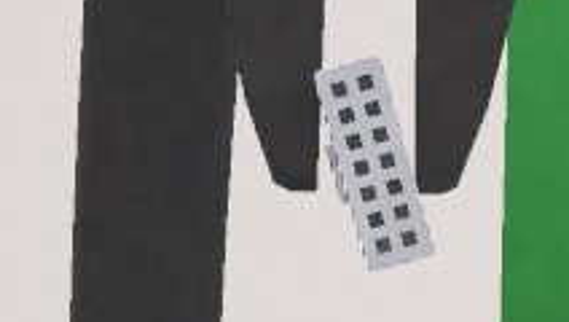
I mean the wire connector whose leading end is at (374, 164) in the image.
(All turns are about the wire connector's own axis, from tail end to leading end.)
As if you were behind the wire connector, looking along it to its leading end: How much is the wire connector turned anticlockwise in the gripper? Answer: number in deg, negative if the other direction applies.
-17
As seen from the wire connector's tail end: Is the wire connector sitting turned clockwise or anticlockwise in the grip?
clockwise
